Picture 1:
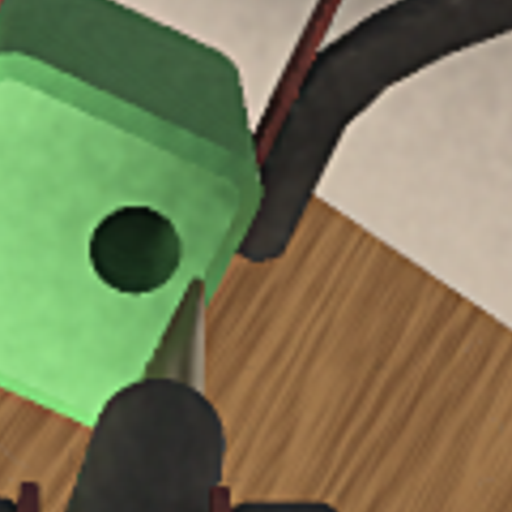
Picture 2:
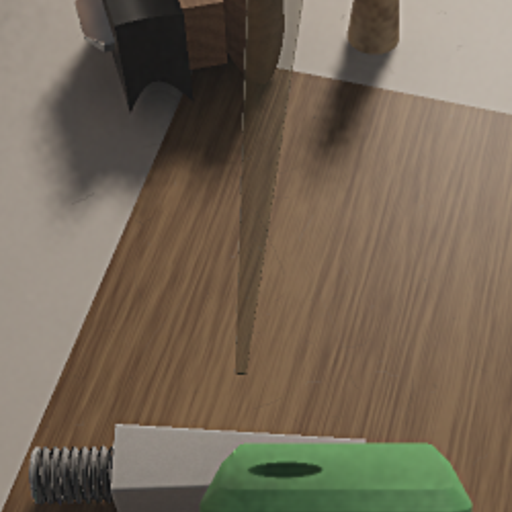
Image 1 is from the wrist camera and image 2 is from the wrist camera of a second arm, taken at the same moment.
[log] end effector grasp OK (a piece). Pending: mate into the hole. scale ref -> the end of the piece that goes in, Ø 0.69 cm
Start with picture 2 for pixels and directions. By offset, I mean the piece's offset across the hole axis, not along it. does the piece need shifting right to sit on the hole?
yes
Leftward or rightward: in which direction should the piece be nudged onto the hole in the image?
Rightward
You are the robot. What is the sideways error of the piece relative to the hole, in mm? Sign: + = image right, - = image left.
-5.3 mm
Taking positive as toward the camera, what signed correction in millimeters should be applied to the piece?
-2.8 mm
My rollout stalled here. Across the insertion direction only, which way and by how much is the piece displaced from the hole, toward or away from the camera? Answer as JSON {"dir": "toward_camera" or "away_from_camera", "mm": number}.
{"dir": "toward_camera", "mm": 2.8}
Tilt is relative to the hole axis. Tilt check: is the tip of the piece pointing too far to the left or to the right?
left
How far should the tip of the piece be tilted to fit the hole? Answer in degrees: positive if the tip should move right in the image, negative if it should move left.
+6°
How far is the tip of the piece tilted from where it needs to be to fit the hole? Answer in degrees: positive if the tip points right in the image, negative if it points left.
-6°
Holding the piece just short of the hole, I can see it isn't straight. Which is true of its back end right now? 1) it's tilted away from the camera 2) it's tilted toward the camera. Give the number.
2
